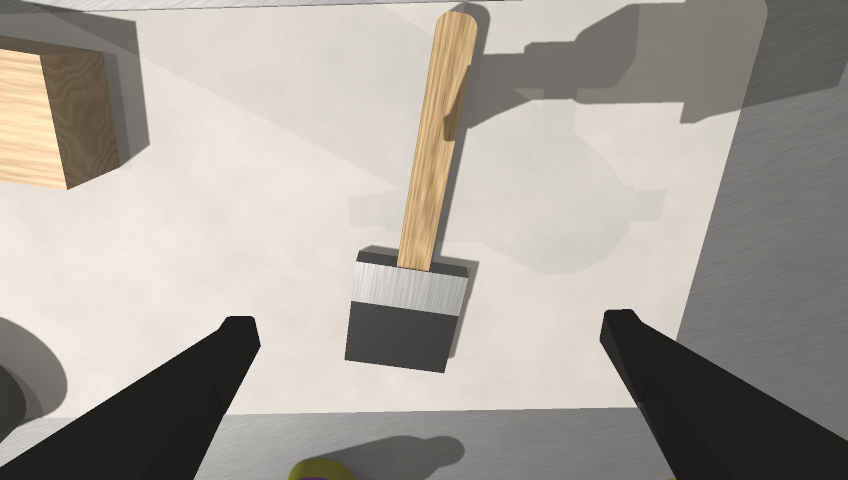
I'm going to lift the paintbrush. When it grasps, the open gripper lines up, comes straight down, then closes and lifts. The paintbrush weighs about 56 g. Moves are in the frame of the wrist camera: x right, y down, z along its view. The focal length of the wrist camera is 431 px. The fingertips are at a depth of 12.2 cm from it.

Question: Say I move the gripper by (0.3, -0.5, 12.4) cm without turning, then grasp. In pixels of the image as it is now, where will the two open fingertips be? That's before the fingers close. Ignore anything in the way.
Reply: (347, 277) and (517, 274)

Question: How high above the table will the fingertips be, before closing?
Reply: 0.8 cm

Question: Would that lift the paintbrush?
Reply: Yes

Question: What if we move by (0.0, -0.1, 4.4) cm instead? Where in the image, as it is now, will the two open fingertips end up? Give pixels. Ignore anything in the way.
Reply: (301, 305) and (553, 300)

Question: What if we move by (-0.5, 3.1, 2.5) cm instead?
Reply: (272, 406) and (555, 402)

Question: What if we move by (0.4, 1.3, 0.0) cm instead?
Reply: (271, 375) and (614, 369)

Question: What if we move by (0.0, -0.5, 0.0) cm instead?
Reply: (258, 313) and (601, 307)

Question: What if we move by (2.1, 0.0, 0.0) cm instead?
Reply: (332, 331) and (675, 325)

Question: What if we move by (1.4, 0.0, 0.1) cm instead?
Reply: (309, 330) and (649, 324)

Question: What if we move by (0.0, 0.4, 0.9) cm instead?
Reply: (269, 337) and (589, 332)

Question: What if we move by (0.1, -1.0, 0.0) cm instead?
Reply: (262, 297) and (605, 291)
